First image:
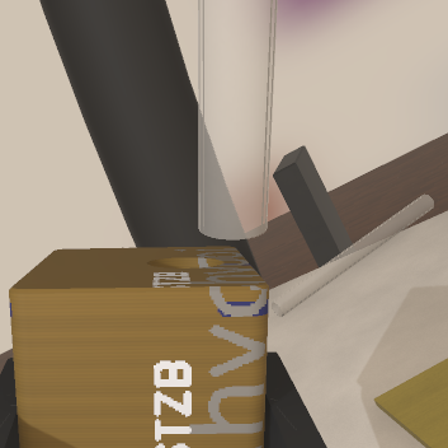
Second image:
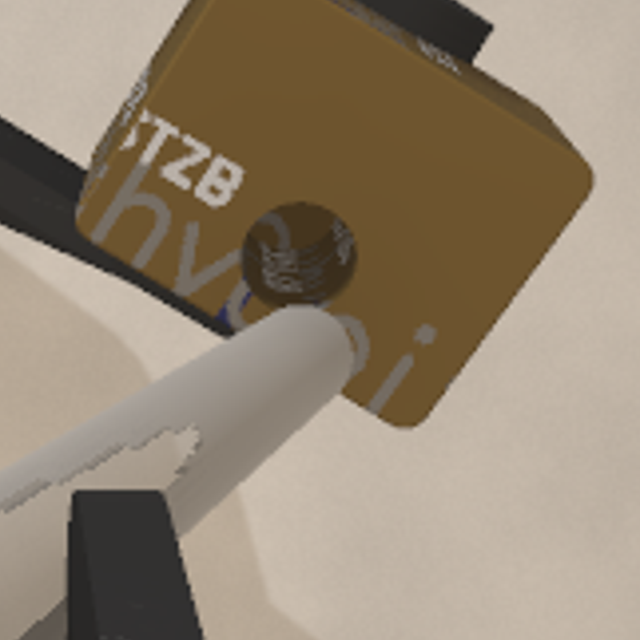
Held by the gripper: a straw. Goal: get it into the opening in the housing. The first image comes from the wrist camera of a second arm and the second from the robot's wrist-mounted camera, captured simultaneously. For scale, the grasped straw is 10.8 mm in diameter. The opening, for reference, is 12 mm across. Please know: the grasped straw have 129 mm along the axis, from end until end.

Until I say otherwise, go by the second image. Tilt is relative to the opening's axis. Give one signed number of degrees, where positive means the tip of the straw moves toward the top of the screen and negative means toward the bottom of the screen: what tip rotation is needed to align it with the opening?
8
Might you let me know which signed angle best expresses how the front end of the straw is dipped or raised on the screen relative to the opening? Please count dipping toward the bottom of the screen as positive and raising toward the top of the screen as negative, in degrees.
+8°
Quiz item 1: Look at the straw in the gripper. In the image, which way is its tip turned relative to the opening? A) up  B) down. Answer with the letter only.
B
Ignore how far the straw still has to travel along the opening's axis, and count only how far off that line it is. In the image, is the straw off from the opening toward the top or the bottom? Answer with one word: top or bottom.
bottom
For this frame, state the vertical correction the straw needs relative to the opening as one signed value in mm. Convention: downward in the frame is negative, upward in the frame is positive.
+9.4 mm
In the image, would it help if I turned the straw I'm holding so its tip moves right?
No
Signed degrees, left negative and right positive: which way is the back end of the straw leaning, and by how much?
-12°
